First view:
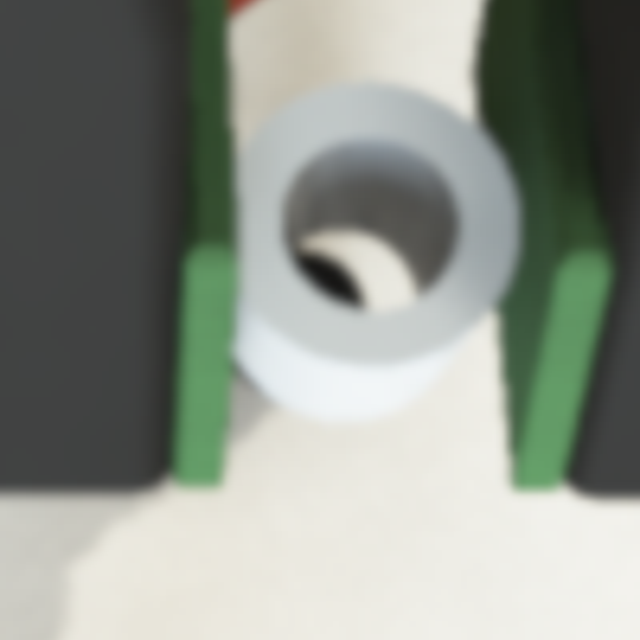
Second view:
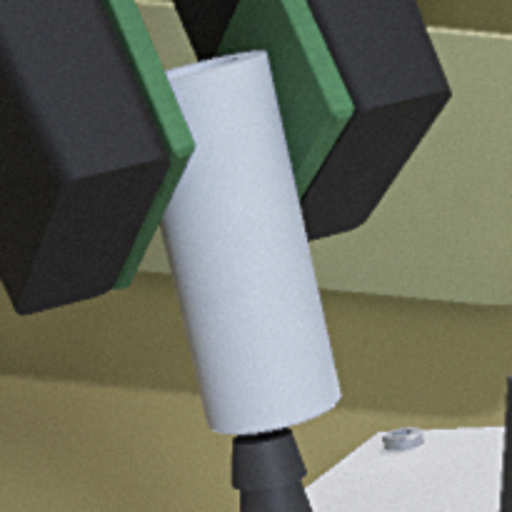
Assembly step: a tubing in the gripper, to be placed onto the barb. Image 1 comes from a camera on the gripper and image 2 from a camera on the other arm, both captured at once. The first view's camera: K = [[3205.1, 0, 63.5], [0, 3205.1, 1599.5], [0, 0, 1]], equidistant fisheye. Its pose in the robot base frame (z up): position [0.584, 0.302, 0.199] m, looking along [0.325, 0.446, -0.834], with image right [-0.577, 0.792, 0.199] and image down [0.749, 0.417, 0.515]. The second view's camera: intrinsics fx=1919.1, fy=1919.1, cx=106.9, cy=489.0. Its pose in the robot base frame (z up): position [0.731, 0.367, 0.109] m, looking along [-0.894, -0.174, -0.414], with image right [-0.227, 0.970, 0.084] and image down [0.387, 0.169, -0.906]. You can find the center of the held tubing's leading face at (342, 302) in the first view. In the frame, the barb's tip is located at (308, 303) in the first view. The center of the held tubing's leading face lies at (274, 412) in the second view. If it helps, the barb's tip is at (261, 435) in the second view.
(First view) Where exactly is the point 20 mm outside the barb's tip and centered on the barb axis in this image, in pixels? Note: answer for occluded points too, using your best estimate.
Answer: (344, 255)
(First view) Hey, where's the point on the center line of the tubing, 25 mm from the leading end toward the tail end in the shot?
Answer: (365, 238)
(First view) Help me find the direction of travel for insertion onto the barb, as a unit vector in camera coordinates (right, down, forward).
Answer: [0.00, -0.29, 0.96]
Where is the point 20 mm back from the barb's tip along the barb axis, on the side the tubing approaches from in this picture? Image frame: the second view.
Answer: (220, 206)
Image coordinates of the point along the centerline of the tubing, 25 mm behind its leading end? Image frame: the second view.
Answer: (209, 126)
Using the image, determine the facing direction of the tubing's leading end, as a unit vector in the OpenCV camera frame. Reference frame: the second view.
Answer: [0.24, 0.93, 0.27]
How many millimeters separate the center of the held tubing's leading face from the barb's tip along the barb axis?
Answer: 1.7 mm
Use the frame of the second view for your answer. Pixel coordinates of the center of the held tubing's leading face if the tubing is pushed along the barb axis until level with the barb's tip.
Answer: (277, 431)
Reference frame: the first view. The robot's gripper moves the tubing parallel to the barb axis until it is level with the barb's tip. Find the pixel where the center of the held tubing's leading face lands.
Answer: (339, 306)
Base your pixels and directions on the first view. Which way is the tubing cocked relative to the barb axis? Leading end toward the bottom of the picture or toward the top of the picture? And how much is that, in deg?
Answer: 0 degrees
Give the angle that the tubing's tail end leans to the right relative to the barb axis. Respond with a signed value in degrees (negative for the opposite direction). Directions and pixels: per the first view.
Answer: -3
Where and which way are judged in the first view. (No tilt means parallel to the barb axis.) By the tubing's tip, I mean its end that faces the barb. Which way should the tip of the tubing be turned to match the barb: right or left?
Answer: Left
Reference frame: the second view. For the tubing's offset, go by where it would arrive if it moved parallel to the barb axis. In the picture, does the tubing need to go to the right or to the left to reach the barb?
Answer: It needs to go to the left.
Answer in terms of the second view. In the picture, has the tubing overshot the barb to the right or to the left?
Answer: It has overshot to the right.
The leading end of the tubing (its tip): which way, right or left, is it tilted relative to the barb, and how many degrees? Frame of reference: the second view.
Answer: Right, 3°
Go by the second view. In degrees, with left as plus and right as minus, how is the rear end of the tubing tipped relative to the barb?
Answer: +3°
